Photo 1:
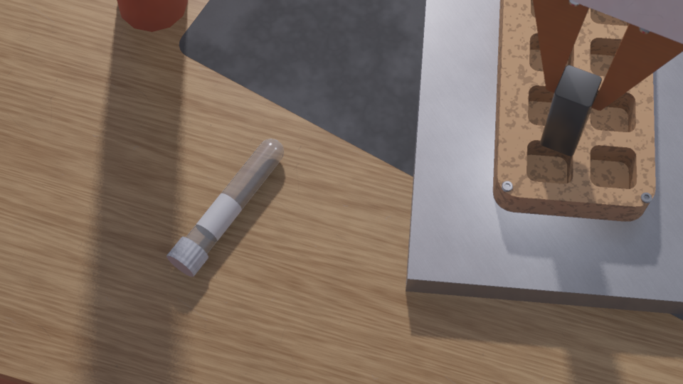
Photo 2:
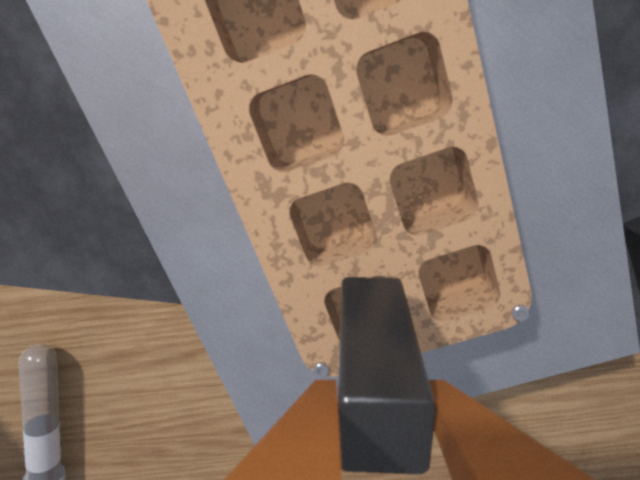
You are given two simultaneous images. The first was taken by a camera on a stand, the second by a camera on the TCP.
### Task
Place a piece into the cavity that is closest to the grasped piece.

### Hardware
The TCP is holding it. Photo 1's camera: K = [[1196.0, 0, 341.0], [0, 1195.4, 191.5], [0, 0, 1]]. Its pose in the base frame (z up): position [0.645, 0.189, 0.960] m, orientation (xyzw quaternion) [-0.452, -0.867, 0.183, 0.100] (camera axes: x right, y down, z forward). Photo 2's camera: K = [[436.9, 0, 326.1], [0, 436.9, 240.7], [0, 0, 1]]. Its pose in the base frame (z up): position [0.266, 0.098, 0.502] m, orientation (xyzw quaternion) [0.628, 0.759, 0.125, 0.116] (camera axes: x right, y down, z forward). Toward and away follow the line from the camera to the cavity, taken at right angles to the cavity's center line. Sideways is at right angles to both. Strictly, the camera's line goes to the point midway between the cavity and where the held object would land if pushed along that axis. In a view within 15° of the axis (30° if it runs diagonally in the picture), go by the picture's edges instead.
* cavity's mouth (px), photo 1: (549, 161)
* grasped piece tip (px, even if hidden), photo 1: (561, 136)
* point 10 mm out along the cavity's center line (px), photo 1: (552, 153)
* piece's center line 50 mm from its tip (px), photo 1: (576, 92)
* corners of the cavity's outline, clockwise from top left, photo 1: (527, 139), (573, 143), (572, 184), (526, 180)
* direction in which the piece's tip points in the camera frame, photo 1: [0.02, 0.41, 0.91]
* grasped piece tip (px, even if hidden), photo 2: (370, 303)
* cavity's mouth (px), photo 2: (365, 312)
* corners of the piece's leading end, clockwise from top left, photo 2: (342, 277), (401, 278), (397, 329), (342, 327)
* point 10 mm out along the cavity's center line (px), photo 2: (366, 327)
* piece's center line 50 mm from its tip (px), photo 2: (382, 412)
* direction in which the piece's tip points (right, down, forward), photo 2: [0.04, -0.35, 0.94]
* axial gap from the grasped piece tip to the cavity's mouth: 13 mm
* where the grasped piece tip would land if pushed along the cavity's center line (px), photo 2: (368, 286)
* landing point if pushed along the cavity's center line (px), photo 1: (557, 147)
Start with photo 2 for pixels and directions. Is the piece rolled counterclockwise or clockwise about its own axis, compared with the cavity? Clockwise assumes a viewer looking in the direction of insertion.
clockwise
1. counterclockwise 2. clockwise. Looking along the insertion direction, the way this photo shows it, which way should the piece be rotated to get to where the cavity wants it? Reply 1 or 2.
1
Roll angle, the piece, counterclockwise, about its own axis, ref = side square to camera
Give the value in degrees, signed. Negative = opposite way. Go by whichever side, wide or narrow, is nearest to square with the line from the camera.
-7
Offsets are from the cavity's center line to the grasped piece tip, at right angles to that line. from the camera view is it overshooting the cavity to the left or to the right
to the right
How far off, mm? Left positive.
-2 mm
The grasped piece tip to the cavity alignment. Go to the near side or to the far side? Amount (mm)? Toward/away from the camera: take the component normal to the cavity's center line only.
far side, 10 mm
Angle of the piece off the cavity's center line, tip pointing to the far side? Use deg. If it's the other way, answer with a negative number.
-1
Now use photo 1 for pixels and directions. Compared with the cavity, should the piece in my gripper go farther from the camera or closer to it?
It should go closer to the camera.
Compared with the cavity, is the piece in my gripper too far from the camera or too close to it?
It's too far from the camera.
